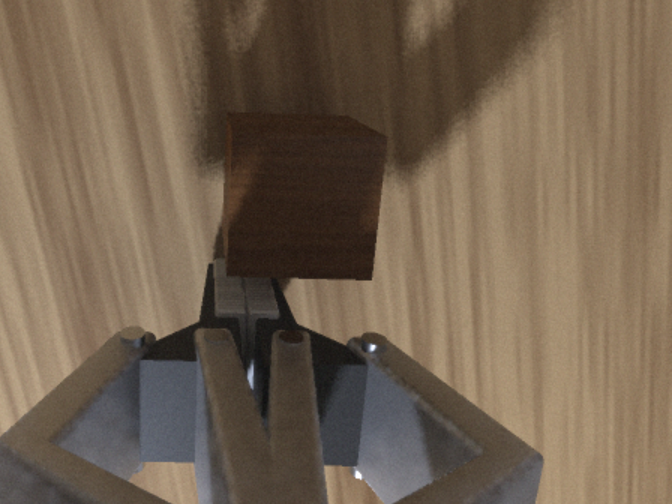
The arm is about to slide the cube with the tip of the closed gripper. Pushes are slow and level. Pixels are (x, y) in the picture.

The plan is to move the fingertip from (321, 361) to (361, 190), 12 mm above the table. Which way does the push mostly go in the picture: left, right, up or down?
up

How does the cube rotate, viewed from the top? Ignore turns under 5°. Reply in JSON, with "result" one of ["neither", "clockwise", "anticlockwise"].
{"result": "anticlockwise"}
